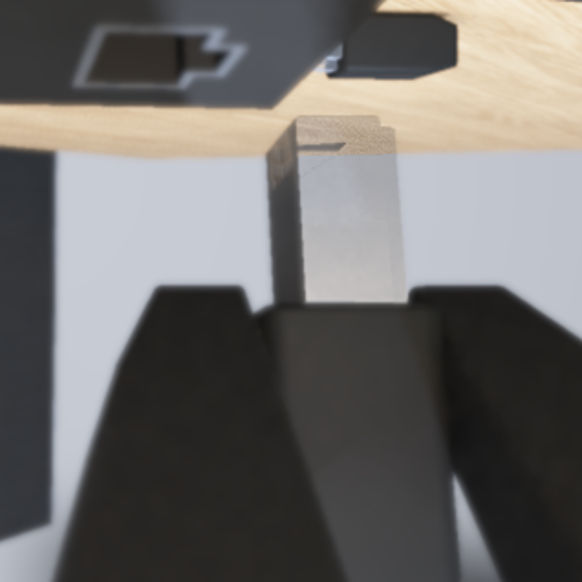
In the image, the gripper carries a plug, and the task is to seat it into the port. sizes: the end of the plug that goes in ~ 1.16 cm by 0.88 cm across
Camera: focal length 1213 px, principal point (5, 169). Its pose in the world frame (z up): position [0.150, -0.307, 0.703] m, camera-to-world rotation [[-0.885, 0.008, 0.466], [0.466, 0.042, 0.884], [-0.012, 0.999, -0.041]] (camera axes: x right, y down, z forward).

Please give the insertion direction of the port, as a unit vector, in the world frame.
[0.09, 0.15, -0.98]
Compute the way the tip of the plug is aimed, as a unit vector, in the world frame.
[0.10, 0.17, -0.98]
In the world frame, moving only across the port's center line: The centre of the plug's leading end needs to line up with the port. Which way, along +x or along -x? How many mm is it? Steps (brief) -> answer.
Move right ≈ -12.9 mm, along [-0.96, 0.29, -0.04]
Move farther from the camera ≈ -19.3 mm, along [0.27, 0.95, 0.17]
x: -12.9 × -0.96 + -19.3 × 0.27 = 7.2 mm
Answer: 7.2 mm +x
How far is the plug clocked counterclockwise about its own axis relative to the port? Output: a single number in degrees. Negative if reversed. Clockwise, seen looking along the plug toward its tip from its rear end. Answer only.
+4
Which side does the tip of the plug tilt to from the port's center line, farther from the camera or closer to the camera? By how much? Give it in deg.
1 degree farther
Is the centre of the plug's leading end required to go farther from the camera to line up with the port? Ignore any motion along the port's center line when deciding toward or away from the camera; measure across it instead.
no
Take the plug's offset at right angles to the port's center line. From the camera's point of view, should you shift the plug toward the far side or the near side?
The near side
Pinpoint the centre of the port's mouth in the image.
(143, 59)
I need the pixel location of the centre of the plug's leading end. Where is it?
(319, 133)
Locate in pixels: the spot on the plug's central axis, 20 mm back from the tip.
(333, 377)
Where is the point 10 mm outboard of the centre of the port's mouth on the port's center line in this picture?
(147, 199)
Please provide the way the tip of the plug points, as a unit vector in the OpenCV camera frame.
[0.00, -0.97, 0.24]
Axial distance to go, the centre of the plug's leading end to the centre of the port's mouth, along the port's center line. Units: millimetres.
1.2 mm
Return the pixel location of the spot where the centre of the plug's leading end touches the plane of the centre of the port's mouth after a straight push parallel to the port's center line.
(318, 120)
